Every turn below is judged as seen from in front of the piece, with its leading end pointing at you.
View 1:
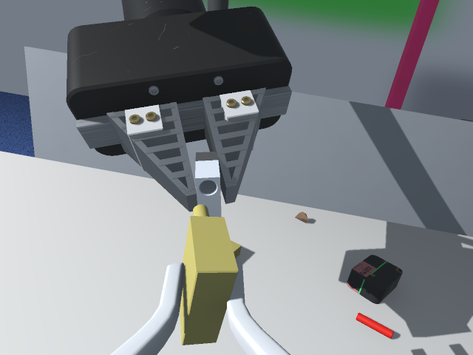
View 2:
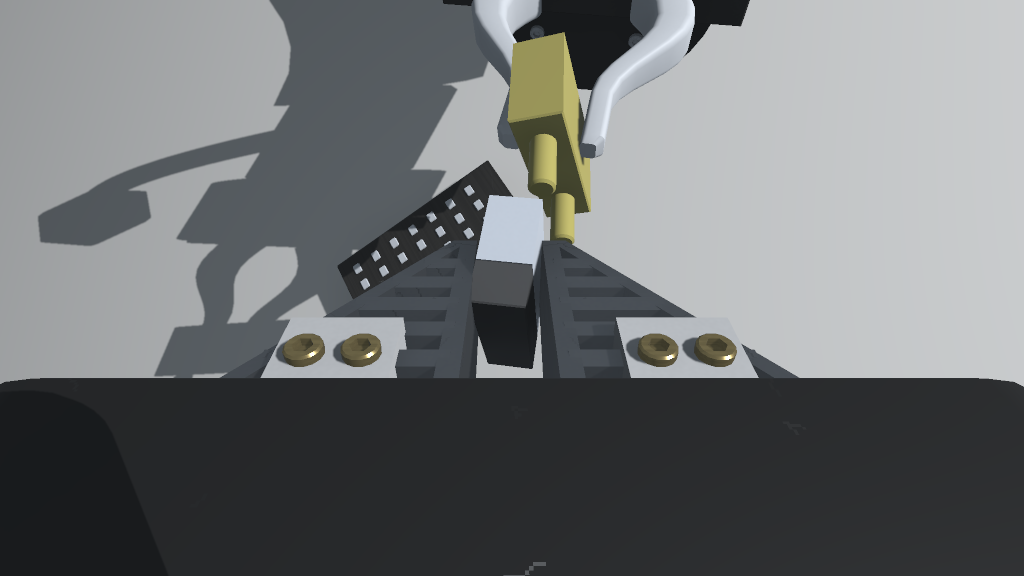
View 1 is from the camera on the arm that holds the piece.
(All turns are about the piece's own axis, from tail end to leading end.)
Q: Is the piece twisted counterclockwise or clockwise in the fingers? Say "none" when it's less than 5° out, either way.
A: Counterclockwise
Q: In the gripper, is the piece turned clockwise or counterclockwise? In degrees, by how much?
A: Counterclockwise, 12.2°
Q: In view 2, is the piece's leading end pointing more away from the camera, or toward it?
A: Toward
